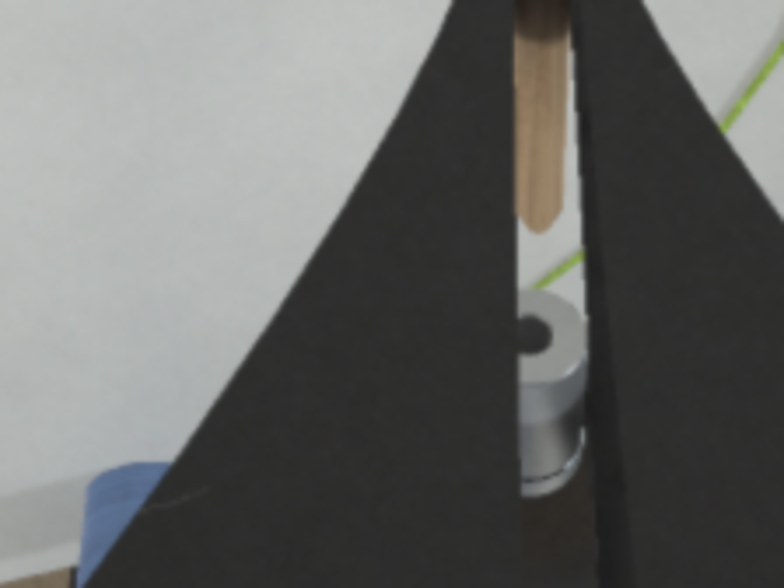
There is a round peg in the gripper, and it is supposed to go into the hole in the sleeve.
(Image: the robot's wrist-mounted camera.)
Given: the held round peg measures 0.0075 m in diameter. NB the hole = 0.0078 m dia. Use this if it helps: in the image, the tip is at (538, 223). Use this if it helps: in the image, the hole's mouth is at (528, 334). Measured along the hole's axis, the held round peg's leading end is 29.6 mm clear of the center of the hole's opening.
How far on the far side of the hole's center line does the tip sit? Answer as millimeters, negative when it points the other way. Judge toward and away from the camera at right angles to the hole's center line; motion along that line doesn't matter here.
-1.8

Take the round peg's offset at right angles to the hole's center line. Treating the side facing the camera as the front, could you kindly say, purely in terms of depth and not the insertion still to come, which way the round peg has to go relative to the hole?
Toward the back

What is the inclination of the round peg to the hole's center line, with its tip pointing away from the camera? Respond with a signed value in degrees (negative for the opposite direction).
0
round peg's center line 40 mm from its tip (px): (541, 17)
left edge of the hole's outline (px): (505, 333)
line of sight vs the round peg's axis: 41°
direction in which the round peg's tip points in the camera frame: [0.01, 0.75, 0.66]
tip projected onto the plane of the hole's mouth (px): (536, 343)
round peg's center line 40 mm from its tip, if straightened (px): (541, 17)
